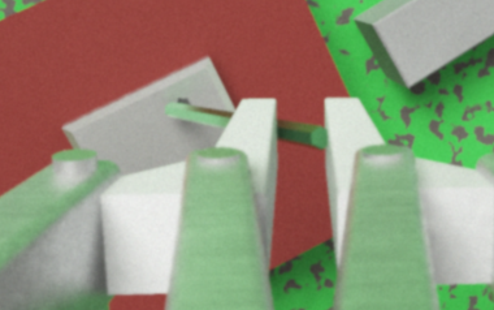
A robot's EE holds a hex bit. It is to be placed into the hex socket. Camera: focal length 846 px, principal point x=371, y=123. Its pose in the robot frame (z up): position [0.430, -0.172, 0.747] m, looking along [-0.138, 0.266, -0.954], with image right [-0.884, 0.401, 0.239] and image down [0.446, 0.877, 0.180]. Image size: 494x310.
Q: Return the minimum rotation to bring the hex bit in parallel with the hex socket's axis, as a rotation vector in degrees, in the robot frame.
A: [0, 15, 0]
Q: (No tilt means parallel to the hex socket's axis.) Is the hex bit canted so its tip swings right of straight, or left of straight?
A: Left
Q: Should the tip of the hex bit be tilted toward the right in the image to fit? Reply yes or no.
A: yes
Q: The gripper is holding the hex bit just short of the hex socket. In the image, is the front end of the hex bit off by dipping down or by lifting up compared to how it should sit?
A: down
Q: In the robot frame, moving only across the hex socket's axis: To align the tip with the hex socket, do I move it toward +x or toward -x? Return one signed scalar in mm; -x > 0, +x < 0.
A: 2.3
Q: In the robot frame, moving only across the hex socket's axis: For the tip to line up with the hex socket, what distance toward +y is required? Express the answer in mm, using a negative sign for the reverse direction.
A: 1.3
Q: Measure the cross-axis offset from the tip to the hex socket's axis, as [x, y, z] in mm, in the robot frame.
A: [-2.3, 1.3, 0.0]
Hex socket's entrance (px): x=182, y=107
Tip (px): x=171, y=109
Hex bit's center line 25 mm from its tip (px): x=202, y=115
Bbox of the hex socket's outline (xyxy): [174, 99, 191, 114]
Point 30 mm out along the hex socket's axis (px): x=186, y=131
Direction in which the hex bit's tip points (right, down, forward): [-0.46, -0.06, 0.88]
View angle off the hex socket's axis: 9°
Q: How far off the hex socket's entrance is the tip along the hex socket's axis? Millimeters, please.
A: Unclear when looking along the axis: roughly 0 to 8 mm. A side view would help.
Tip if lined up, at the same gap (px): x=183, y=109
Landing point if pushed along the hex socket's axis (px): x=171, y=106
